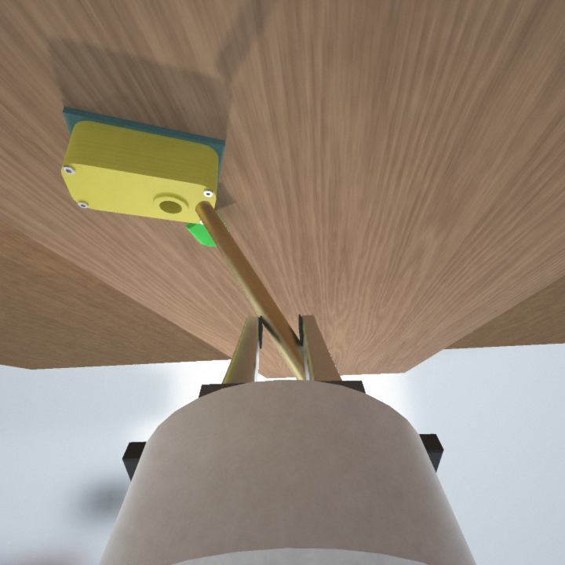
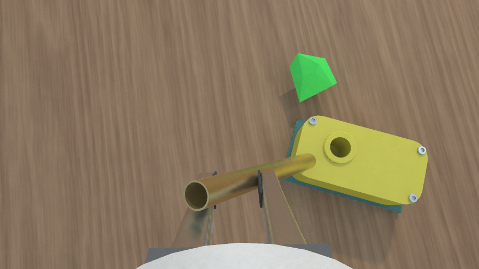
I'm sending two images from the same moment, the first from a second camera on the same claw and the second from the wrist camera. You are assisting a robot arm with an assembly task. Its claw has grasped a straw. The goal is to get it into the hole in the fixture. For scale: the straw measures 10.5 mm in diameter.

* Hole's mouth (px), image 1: (170, 207)
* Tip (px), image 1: (203, 207)
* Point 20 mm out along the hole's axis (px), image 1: (167, 233)
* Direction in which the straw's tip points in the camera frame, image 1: [-0.49, -0.71, 0.51]
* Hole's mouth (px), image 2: (340, 147)
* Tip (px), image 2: (308, 160)
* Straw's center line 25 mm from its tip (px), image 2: (295, 164)
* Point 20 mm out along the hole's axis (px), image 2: (349, 141)
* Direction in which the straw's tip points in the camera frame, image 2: [0.46, -0.03, 0.89]
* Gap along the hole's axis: 8.0 mm
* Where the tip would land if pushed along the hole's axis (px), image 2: (305, 162)
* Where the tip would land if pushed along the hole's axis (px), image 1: (204, 197)
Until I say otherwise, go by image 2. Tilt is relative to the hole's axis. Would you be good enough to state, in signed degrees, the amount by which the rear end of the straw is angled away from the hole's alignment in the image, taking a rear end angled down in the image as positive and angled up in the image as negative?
+12°
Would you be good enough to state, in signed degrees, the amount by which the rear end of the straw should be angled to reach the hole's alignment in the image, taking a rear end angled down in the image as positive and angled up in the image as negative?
-12°
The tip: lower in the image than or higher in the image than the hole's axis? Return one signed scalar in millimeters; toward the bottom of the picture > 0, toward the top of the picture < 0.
10.5
